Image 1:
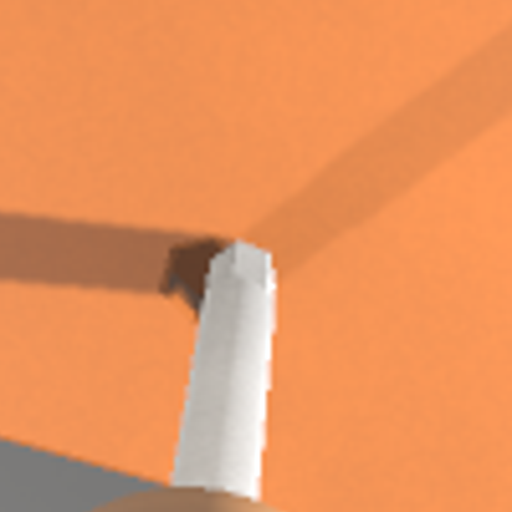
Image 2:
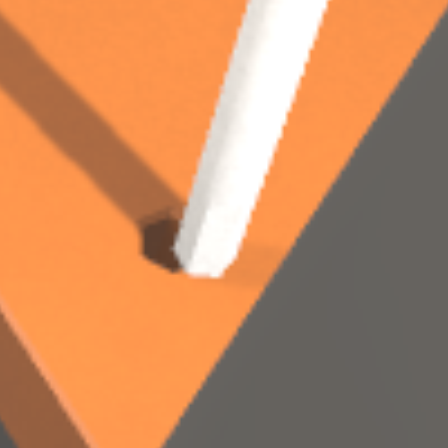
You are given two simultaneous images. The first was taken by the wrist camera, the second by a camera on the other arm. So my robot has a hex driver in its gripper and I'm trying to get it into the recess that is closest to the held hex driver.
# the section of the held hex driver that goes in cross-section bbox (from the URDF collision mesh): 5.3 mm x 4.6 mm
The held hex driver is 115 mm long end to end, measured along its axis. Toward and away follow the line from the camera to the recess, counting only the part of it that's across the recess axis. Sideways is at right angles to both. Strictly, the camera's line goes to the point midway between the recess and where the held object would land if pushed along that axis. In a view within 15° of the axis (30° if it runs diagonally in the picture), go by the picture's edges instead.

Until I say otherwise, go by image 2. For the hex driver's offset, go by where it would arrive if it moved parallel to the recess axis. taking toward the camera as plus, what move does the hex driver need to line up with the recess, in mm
-0.8 mm
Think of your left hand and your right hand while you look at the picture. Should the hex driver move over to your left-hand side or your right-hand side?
It should move over to the left-hand side.
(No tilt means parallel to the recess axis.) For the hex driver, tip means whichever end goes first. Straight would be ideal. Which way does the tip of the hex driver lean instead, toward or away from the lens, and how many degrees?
Away from the lens, 3°
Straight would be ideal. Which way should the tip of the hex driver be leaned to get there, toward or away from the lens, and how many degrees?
Toward the lens, 3°
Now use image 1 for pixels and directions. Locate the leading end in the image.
(243, 271)
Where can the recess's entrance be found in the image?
(204, 278)
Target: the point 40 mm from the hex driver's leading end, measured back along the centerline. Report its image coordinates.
(218, 459)
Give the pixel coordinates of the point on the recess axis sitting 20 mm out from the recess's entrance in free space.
(194, 343)
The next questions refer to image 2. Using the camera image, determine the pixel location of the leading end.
(203, 255)
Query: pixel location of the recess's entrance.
(173, 239)
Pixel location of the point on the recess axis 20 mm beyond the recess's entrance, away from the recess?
(237, 72)
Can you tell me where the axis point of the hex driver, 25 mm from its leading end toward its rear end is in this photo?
(271, 49)
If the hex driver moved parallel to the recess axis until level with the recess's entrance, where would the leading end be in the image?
(202, 257)
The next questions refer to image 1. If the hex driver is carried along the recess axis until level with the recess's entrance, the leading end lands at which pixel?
(243, 271)
